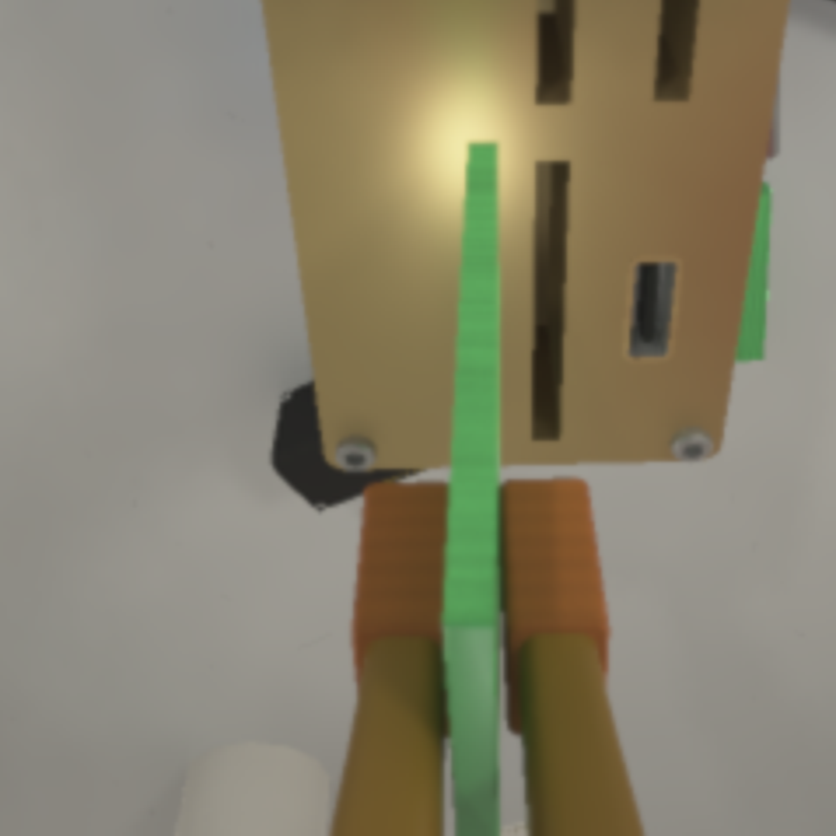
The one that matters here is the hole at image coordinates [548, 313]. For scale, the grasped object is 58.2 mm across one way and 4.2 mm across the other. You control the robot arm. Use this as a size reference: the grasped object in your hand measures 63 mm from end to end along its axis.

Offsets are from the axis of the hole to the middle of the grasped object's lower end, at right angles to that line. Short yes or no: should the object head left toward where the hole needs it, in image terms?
No
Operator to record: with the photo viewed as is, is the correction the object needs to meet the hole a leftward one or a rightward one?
Rightward
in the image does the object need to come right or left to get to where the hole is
right
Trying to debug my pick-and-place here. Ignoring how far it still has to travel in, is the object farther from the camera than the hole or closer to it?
Closer
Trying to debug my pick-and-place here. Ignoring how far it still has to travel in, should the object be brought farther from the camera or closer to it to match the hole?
Farther
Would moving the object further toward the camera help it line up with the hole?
No
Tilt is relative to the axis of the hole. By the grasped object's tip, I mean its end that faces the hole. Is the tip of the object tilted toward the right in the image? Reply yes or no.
yes
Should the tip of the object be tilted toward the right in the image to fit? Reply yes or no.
no
